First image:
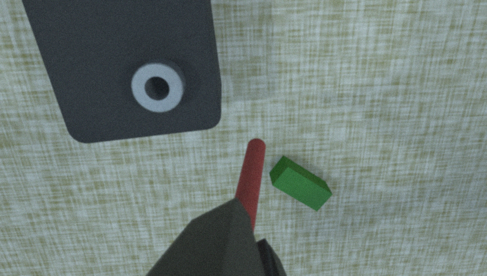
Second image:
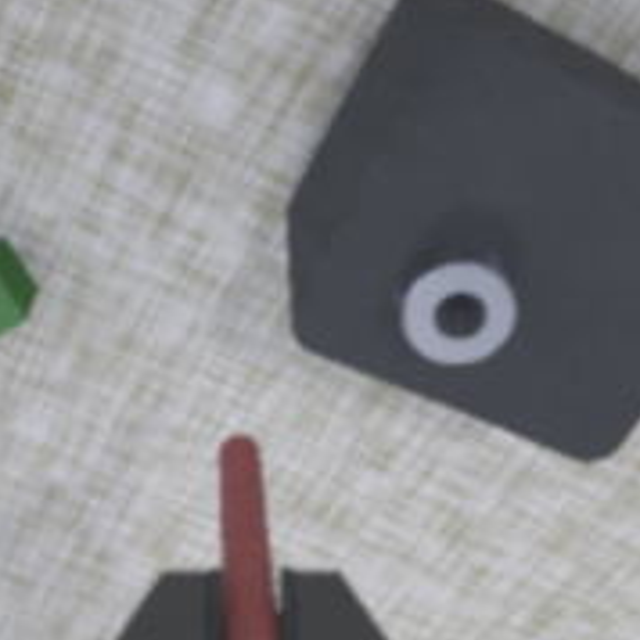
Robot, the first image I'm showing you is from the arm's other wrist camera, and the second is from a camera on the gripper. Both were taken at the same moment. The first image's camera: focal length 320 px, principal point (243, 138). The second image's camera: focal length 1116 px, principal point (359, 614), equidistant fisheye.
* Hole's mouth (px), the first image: (157, 88)
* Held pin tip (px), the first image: (256, 146)
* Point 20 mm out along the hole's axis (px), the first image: (143, 107)
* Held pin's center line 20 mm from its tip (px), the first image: (250, 180)
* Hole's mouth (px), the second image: (460, 316)
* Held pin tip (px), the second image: (239, 453)
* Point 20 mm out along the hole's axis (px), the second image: (483, 388)
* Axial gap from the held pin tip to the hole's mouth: 7.8 mm
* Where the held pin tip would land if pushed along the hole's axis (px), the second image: (239, 424)
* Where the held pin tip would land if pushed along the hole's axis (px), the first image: (254, 137)

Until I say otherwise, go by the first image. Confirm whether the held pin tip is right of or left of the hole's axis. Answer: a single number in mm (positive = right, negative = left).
+35.1

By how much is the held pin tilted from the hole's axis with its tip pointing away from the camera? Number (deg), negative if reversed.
-6

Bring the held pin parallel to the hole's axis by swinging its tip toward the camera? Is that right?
No

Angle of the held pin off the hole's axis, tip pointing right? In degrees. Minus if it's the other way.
+10

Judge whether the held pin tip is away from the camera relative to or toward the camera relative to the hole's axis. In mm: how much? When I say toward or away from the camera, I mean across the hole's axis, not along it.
12.5 mm away

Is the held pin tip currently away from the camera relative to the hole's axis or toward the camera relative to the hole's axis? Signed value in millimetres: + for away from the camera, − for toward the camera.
+12.5

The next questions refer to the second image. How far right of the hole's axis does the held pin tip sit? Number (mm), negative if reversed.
-34.6

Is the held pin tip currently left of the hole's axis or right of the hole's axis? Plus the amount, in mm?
34.6 mm left
